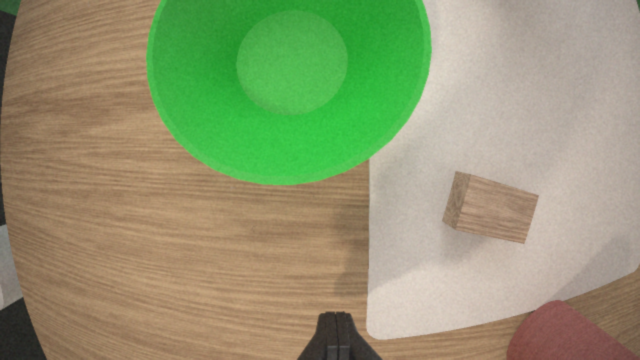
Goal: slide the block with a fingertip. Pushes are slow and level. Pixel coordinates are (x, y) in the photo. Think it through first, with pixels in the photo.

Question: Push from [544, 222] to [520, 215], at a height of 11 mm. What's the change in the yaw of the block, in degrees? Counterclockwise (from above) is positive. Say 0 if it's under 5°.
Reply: Center of mass: [492, 208]
The line of the push goes through the center of mass.
That leaves almost no lever to turn it.
Answer: 0
